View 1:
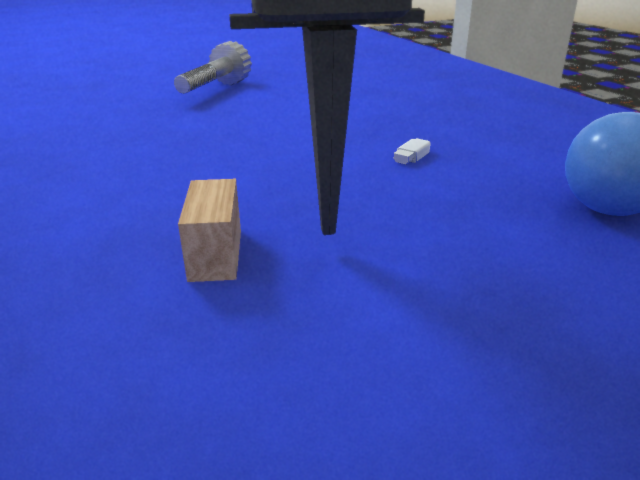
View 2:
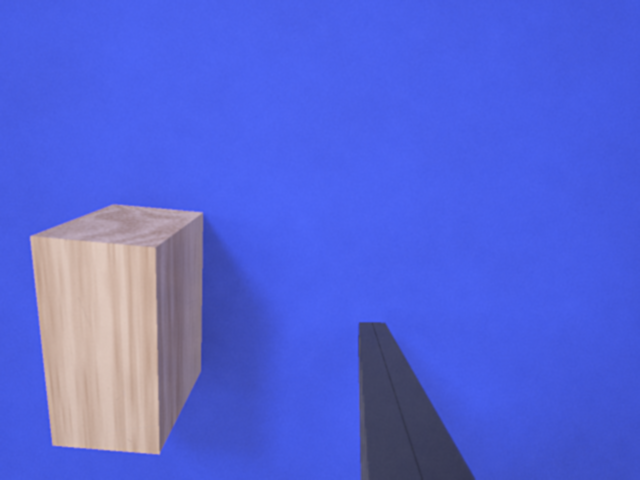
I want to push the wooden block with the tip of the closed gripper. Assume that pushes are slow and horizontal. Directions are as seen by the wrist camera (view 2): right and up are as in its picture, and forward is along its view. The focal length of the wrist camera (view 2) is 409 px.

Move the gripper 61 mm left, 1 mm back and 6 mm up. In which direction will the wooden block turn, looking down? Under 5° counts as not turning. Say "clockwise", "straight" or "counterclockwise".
straight

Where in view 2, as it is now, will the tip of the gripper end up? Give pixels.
[166, 310]
